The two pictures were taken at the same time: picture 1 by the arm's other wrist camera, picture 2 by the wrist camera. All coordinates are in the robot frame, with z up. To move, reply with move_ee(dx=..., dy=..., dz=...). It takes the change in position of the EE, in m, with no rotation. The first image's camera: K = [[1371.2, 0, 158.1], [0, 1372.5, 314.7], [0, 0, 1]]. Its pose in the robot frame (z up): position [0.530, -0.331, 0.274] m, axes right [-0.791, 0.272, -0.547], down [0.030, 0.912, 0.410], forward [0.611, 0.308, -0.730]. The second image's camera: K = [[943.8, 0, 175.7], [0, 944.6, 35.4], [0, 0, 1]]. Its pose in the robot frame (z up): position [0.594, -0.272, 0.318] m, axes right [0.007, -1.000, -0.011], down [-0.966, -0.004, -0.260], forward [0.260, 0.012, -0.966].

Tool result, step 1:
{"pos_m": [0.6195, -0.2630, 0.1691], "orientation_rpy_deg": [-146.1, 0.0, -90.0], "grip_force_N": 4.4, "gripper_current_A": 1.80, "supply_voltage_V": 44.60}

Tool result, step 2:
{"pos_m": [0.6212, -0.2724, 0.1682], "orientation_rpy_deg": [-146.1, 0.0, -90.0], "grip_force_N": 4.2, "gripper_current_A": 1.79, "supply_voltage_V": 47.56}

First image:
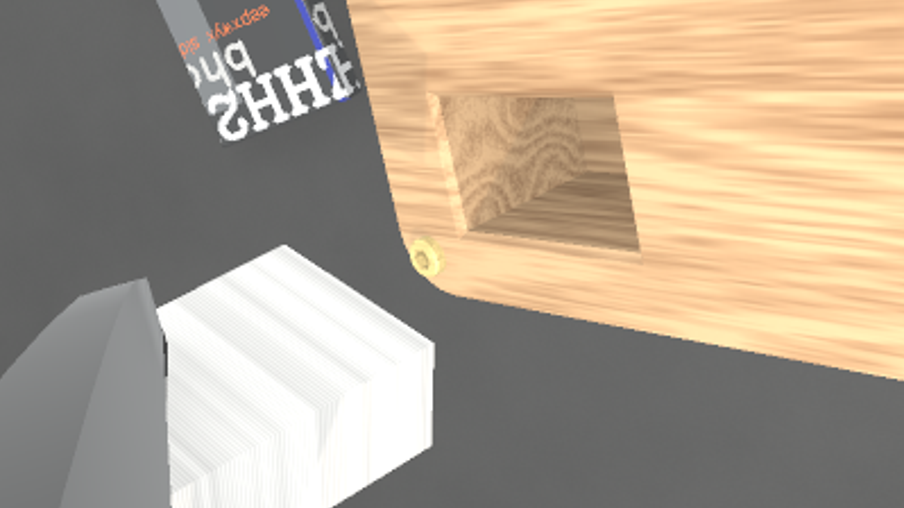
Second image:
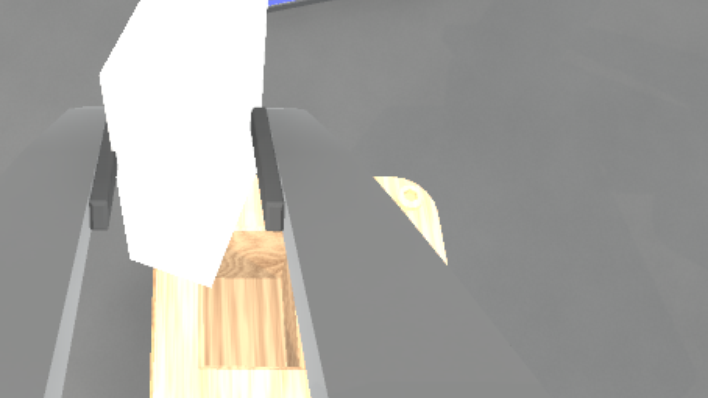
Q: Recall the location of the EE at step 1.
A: [0.6195, -0.2630, 0.1691]
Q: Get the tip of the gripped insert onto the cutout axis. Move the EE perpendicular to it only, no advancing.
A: move_ee(dx=-0.0025, dy=-0.0106, dz=0.0011)
